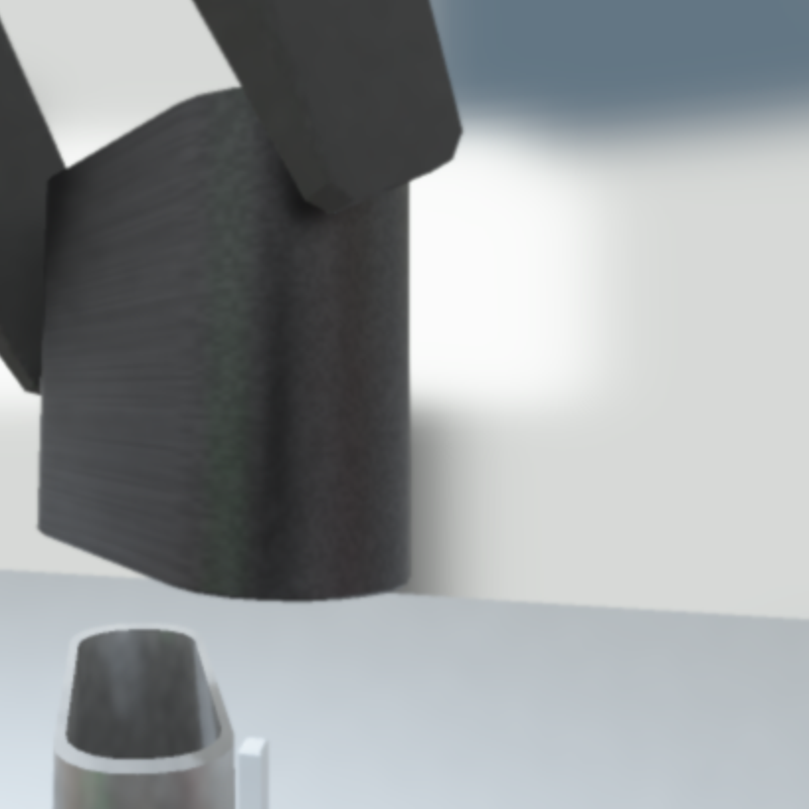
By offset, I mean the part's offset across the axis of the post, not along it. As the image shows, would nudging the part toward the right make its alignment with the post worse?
Yes

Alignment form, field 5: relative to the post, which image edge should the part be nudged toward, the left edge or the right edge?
Left edge

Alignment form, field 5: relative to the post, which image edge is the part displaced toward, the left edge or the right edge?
Right edge
